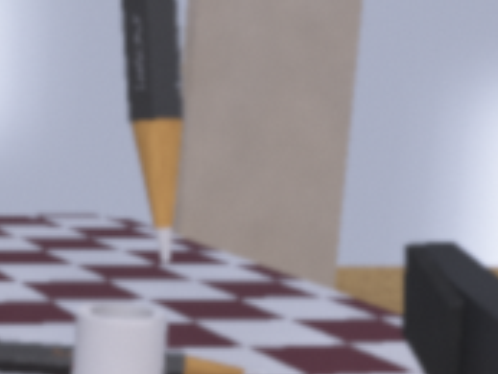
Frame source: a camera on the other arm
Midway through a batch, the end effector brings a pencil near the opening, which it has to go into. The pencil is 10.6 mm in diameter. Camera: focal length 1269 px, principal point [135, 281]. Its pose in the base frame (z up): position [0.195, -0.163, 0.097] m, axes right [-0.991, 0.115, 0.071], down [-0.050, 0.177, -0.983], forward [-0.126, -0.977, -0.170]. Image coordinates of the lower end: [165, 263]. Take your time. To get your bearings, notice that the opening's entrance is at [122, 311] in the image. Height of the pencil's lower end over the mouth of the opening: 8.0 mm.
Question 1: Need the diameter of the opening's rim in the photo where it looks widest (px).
65

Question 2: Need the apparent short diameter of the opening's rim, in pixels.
12

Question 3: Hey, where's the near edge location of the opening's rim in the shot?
[121, 317]

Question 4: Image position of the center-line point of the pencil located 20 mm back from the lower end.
[158, 147]

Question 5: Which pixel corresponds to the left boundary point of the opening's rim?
[89, 309]

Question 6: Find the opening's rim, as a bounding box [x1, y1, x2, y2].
[89, 305, 154, 318]

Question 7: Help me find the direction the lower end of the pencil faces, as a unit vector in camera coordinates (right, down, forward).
[0.06, 1.00, 0.08]

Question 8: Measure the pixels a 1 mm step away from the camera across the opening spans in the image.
1.1

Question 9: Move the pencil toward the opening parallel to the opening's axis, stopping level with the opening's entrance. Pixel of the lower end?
[162, 308]

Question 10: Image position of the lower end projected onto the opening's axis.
[125, 265]

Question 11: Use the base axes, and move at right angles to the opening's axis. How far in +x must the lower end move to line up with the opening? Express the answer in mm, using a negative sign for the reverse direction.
+7.5

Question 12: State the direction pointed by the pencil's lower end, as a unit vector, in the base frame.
[-0.12, 0.11, -0.99]

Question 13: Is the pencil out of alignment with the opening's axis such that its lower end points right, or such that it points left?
Right

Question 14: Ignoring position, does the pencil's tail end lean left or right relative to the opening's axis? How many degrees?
7.7 degrees left

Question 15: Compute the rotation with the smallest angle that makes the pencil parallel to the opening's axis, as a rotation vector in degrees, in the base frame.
[-6, -7, 0]

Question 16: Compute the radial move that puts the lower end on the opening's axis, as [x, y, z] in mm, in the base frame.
[7.5, 4.6, 0.0]

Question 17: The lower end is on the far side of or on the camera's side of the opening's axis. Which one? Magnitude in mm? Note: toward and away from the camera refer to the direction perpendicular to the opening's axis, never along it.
Unclear from this view: probably between 2.0 mm to the camera's side and 9.0 mm to the far side. I'd look again from closer, or from another side.
